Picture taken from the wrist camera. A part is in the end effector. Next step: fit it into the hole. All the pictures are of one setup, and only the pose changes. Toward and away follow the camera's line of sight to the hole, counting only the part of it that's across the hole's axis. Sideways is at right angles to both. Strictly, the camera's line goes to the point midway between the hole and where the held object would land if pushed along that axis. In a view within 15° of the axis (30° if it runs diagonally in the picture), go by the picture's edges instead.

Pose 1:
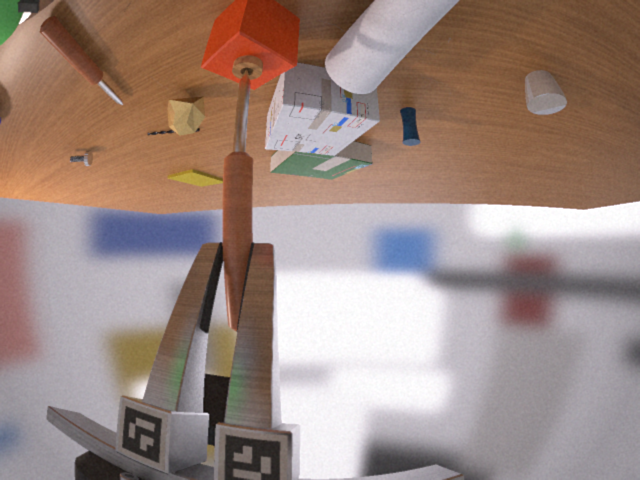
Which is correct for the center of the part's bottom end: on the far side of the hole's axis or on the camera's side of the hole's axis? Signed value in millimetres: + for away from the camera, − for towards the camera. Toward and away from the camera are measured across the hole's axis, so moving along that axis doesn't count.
-1.5

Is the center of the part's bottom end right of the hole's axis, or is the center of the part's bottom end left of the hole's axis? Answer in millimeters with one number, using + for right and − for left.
-0.4

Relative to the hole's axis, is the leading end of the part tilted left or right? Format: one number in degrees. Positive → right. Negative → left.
-1

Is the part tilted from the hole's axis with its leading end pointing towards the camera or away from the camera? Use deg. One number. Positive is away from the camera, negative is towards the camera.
-1
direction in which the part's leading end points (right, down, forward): [-0.02, -1.00, -0.02]

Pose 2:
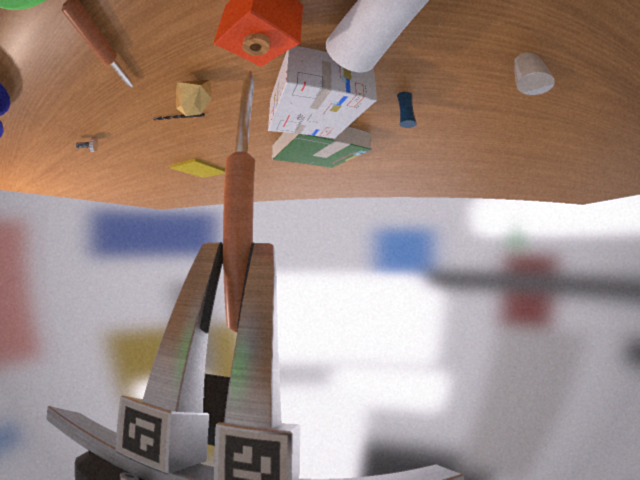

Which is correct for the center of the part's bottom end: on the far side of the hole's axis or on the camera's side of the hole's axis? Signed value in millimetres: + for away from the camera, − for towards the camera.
-4.8

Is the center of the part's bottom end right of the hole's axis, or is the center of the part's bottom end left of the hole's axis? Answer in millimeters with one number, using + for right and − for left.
-0.7

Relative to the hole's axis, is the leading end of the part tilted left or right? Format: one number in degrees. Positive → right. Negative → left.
0

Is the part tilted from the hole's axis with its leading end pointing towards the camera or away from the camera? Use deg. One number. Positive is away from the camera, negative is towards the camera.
0
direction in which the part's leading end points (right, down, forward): [0.00, -1.00, 0.00]

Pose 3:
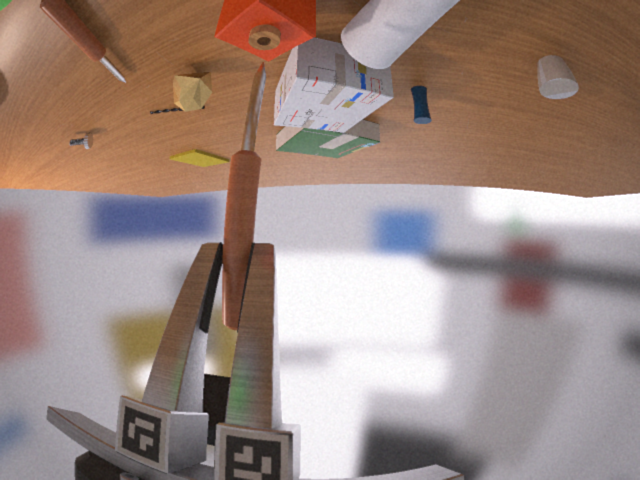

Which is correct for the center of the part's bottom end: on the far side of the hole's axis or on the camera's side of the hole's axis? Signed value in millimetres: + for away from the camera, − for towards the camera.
2.1

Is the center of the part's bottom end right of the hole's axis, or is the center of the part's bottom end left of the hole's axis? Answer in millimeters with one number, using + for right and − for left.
0.6

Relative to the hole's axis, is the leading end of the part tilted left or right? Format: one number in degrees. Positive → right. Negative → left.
5

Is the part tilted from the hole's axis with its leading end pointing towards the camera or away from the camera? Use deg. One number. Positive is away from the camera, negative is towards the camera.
-1
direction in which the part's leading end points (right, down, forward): [0.09, -0.99, -0.08]

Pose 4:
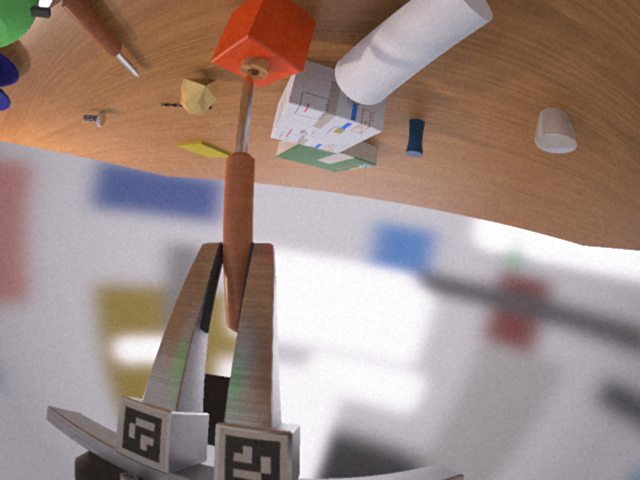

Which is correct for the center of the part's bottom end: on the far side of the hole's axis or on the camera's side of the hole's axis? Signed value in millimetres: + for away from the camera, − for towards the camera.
-3.1

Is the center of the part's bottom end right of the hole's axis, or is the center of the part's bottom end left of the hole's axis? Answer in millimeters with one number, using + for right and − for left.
-1.5

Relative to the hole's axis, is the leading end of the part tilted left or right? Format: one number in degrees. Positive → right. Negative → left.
-7

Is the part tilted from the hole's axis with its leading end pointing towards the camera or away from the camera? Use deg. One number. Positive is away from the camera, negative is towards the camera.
7
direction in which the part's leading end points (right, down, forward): [0.00, -1.00, 0.00]

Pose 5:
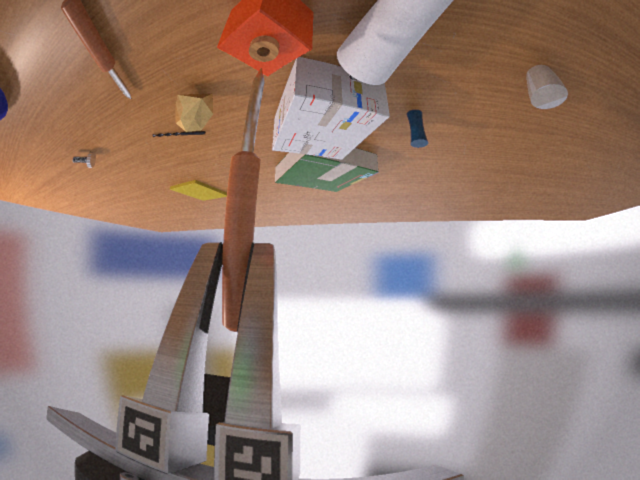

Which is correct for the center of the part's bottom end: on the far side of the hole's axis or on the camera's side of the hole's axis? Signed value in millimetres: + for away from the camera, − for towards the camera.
1.2

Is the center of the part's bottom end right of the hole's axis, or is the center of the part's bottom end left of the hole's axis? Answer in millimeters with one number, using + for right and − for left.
0.4

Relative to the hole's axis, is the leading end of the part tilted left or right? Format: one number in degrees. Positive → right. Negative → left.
2

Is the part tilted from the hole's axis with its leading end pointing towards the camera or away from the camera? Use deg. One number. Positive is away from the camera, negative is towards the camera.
-8
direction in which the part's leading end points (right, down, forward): [0.07, -1.00, -0.02]

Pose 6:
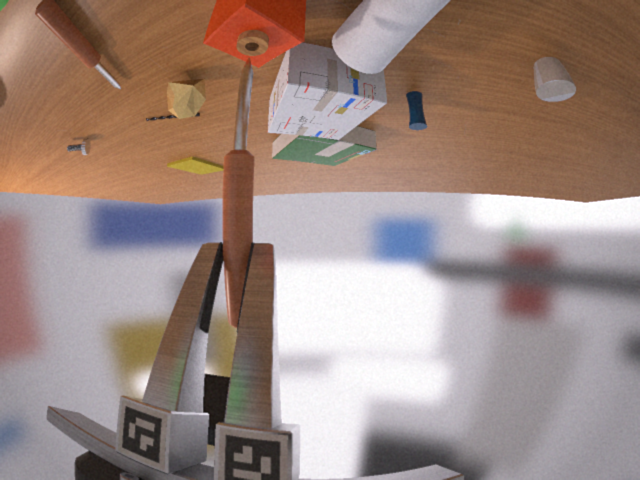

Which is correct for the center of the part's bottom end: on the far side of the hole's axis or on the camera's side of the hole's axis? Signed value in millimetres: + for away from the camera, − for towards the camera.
-1.2

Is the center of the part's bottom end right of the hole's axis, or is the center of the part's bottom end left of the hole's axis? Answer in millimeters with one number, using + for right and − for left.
-0.5

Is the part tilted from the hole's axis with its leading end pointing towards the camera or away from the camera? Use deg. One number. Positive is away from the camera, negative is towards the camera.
-5
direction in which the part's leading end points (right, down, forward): [0.03, -0.99, -0.13]

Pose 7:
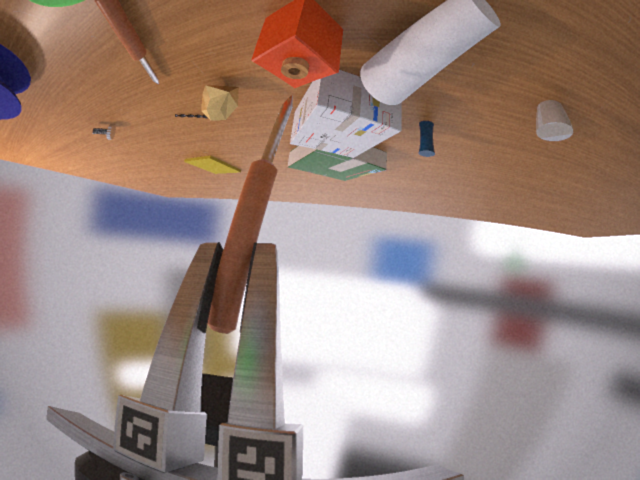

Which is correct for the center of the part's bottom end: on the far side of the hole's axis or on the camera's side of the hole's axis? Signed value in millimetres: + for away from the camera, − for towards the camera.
4.1

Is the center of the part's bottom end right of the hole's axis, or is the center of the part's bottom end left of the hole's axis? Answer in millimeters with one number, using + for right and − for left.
0.8

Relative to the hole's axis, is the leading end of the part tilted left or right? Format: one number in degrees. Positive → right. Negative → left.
8

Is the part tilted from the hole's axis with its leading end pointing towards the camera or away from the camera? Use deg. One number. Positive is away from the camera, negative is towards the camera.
12
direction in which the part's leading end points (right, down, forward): [0.21, -0.95, 0.24]

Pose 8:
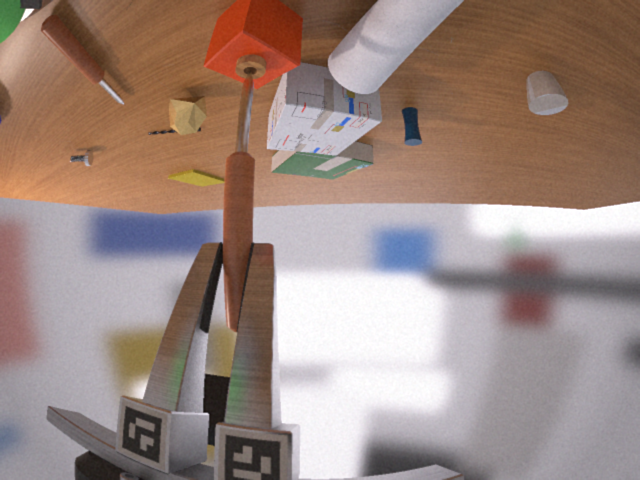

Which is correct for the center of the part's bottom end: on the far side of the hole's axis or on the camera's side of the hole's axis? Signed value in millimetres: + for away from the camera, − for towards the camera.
0.0

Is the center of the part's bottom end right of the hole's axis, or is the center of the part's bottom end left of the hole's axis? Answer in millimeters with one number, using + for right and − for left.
0.0

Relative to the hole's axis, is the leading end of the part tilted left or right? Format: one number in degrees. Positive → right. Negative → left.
0

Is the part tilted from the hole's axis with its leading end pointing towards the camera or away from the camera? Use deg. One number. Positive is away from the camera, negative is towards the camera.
0
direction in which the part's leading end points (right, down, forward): [0.00, -1.00, 0.00]
